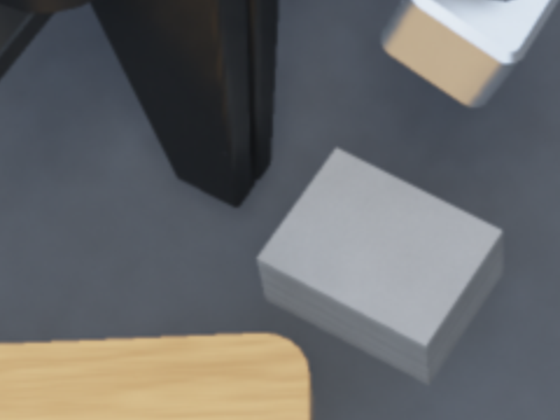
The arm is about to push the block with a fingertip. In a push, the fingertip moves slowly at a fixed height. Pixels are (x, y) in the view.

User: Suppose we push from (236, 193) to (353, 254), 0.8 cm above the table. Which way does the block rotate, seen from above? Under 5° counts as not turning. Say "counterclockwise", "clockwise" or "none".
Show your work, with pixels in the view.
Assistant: In the view, it goes mostly right.
The center of mass is at (382, 265).
The push's line passes through the center of mass.
Pushing right, through the center of mass, slides it with almost no turn.
Answer: none
